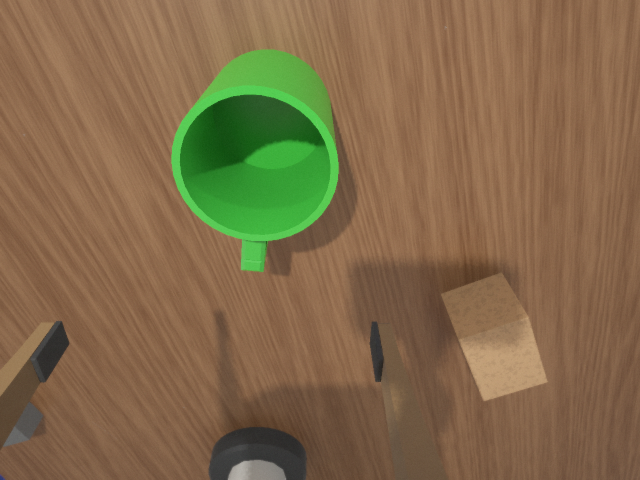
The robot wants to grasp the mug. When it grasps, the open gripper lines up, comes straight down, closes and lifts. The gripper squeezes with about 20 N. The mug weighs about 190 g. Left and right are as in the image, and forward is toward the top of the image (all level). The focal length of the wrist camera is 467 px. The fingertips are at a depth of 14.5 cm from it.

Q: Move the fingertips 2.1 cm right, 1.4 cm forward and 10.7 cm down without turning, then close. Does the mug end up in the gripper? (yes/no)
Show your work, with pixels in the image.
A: Open fingertips: [199, 159] and [390, 161]
Their height above the table: 5.7 cm
Way in: a finger hits the mug at [183, 178].
Answer: no

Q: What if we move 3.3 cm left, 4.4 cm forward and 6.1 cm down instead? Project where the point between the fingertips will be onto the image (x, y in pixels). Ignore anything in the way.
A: [145, 130]

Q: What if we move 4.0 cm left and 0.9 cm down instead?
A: [101, 315]

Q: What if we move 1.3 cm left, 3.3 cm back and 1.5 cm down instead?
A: [200, 370]

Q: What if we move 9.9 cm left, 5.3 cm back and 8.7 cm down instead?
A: [70, 296]

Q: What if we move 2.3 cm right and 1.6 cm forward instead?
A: [292, 289]

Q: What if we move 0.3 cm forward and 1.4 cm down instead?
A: [225, 295]

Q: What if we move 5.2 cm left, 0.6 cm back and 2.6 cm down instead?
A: [90, 297]

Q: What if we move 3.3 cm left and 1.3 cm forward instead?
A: [102, 300]
